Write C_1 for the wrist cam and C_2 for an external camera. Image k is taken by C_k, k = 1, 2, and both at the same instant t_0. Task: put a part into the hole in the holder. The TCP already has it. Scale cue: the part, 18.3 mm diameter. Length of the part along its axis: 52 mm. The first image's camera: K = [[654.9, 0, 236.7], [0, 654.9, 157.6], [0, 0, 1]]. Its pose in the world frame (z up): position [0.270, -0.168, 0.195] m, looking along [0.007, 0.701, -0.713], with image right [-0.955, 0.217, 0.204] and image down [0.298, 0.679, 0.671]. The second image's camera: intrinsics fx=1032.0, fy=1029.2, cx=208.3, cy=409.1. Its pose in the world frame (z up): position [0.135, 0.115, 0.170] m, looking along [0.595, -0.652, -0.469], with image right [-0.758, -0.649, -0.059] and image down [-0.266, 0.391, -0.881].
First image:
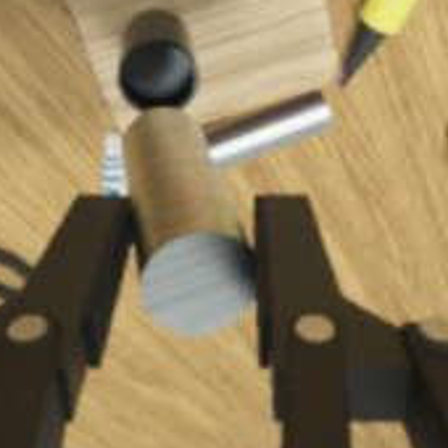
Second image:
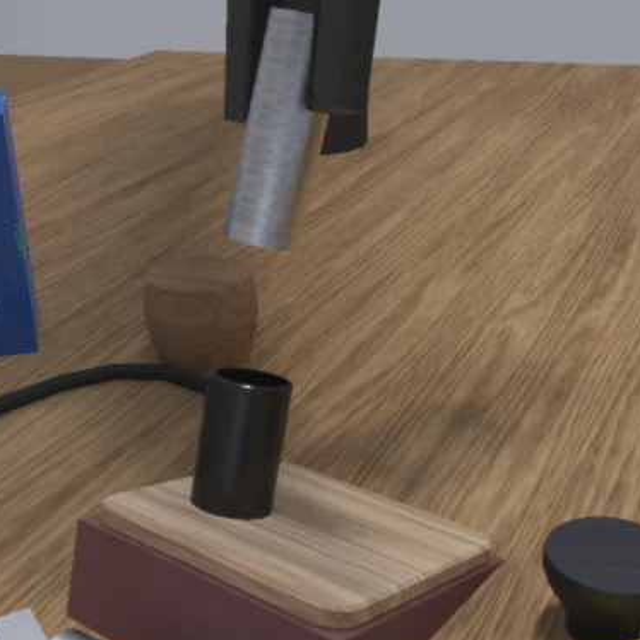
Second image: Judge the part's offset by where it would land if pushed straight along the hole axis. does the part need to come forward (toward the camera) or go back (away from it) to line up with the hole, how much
back, 2.5 mm
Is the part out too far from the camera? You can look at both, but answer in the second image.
No
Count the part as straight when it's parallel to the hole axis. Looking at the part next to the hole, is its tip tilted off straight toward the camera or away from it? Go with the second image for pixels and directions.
Its tip is tilted off away from the camera.
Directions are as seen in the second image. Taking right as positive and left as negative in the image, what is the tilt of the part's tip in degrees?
-3°
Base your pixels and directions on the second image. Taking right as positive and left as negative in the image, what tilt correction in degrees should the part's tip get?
3°
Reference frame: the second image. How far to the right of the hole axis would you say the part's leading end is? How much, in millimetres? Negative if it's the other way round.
-3.0
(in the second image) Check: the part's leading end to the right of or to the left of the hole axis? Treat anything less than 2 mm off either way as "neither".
left
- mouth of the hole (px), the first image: (158, 79)
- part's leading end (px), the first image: (163, 146)
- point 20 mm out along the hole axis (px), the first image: (160, 106)
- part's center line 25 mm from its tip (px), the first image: (178, 200)
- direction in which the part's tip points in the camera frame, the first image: [-0.21, -0.41, 0.89]
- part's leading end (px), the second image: (260, 241)
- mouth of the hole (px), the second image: (251, 377)
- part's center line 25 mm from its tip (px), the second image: (283, 137)
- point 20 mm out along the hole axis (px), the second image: (263, 299)
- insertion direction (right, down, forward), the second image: [-0.15, 0.96, 0.24]
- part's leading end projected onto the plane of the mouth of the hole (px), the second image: (239, 377)
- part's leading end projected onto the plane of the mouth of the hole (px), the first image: (159, 93)
